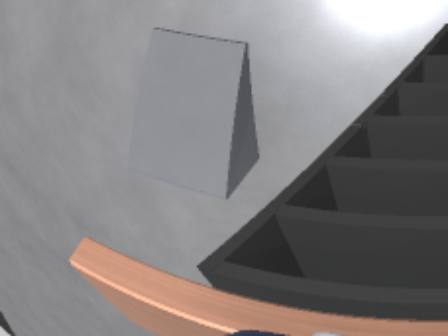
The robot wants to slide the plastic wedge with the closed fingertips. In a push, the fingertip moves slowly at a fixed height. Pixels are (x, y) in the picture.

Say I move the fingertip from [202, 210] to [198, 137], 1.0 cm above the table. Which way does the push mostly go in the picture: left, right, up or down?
up

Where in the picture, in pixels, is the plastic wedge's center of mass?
[193, 121]

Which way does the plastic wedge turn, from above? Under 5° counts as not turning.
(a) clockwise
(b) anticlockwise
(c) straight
c
